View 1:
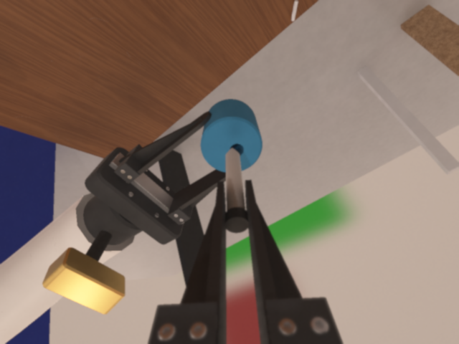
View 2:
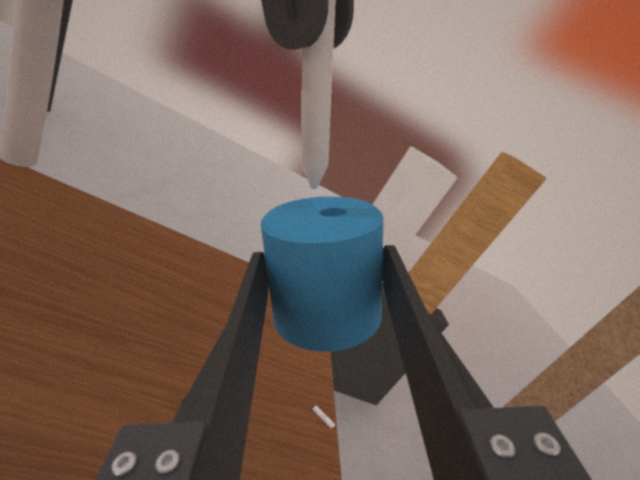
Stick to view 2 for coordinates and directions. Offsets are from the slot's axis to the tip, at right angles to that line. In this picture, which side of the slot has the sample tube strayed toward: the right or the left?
It has strayed toward the left.
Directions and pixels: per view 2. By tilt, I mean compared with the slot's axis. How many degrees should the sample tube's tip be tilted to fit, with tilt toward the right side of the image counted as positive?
5°
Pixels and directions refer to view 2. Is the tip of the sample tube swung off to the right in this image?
No.
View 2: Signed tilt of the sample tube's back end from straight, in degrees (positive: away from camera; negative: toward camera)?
-3°
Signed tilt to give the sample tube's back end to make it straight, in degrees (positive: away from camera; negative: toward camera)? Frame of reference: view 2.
+3°
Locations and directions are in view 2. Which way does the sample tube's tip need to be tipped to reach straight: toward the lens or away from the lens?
Toward the lens, by 3°.
